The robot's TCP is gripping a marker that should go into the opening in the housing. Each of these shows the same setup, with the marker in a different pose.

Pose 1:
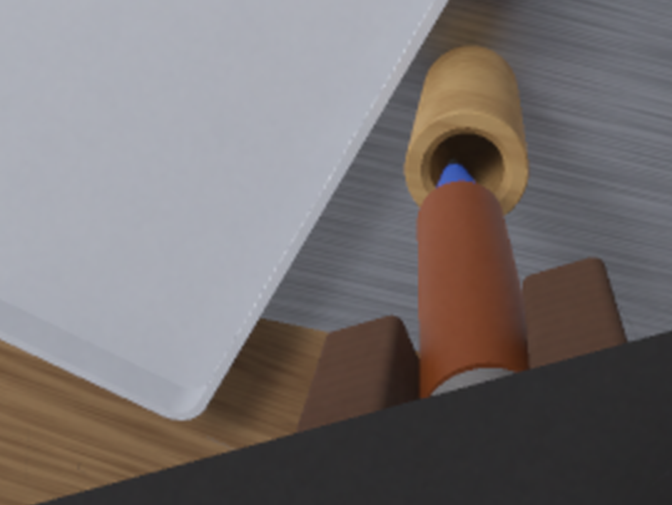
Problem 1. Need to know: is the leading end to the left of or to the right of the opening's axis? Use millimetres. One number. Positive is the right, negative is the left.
-2.8
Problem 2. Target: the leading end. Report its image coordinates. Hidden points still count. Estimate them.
(453, 161)

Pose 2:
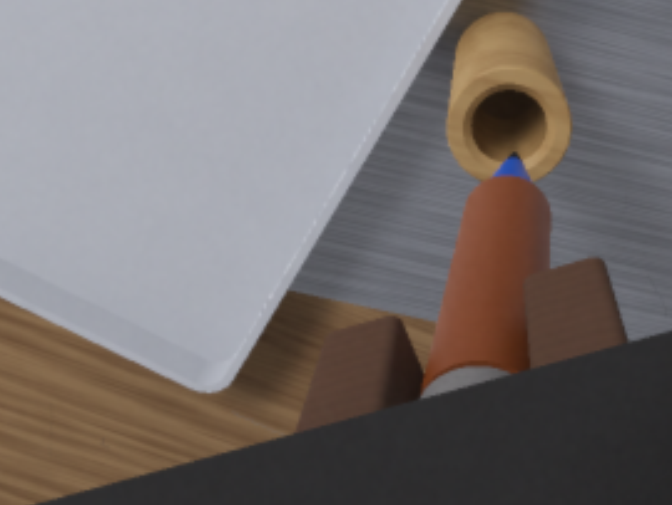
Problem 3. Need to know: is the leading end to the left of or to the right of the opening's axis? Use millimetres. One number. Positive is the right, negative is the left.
+0.6
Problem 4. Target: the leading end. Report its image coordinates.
(514, 155)

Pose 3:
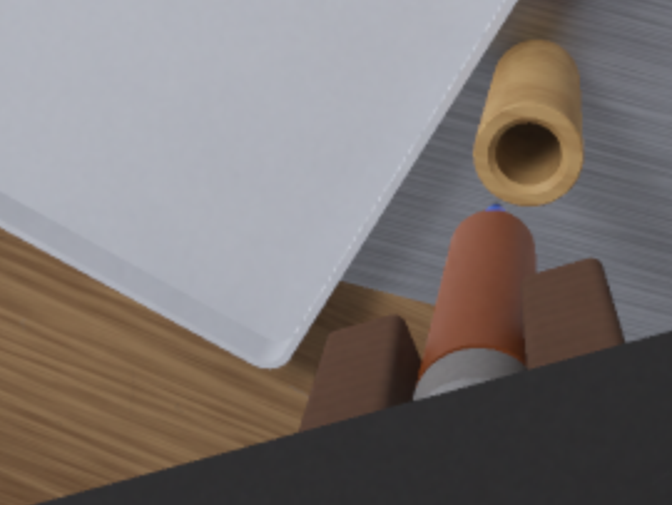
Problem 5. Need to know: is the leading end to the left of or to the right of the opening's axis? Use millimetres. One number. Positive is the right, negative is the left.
-5.0
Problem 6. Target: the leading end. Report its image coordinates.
(496, 205)

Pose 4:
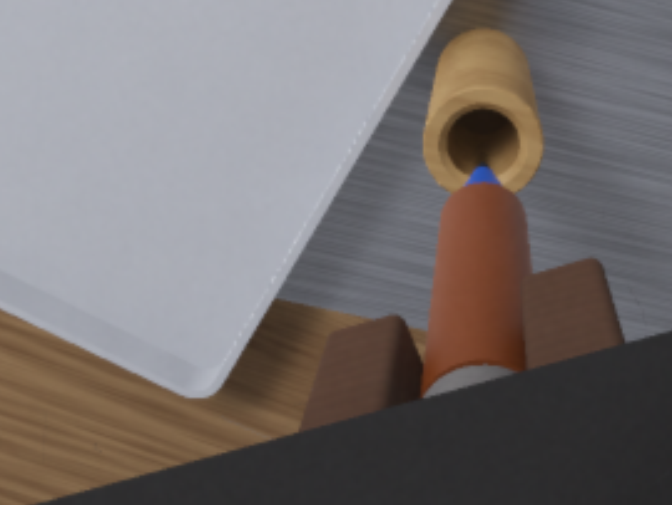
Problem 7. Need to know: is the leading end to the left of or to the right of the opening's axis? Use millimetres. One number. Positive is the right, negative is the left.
0.0
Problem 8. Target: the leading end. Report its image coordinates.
(483, 164)

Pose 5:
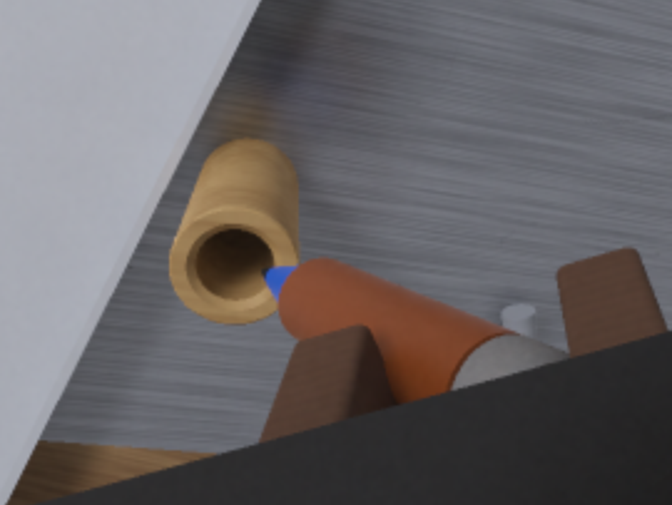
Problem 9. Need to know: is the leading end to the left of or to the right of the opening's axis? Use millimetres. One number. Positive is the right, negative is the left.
+5.4
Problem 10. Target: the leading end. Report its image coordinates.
(264, 271)

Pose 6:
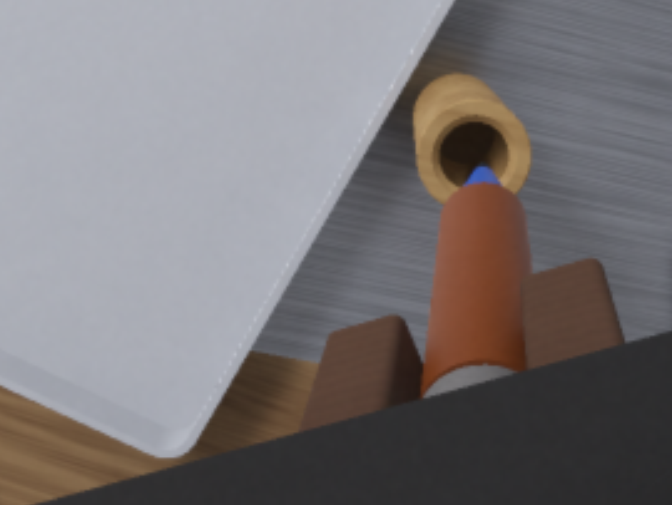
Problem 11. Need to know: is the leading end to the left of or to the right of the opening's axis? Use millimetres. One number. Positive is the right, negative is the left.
+0.1
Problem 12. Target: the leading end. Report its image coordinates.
(483, 164)

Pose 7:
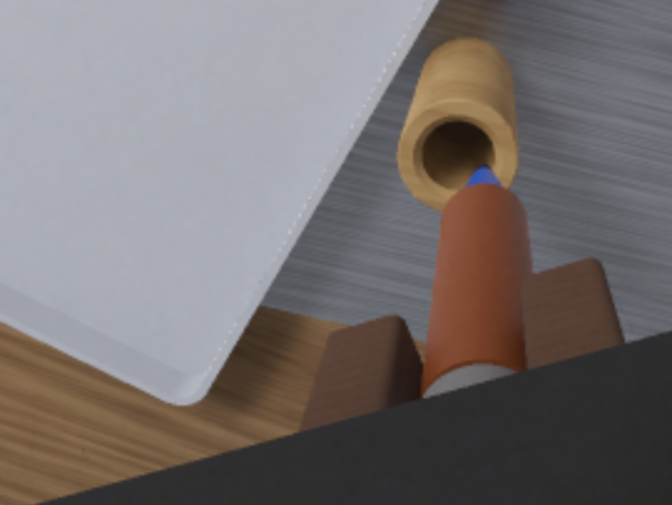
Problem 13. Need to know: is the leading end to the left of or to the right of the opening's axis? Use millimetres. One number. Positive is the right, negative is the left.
+5.2
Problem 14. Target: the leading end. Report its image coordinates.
(484, 166)

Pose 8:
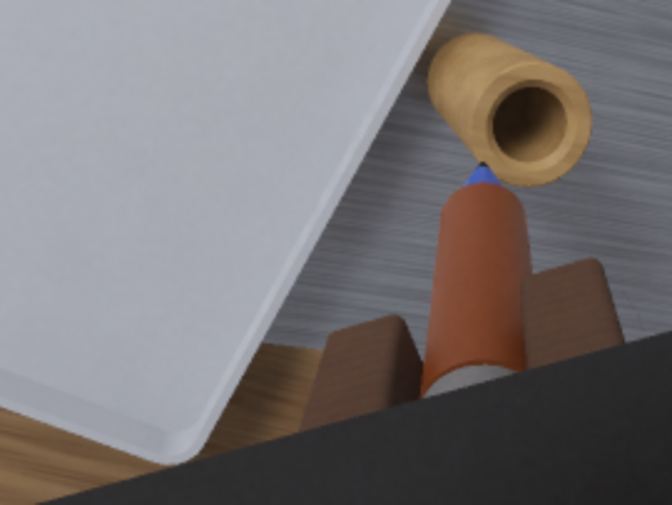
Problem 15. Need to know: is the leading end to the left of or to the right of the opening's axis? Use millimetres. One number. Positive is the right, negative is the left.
-10.2
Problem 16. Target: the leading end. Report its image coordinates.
(483, 164)
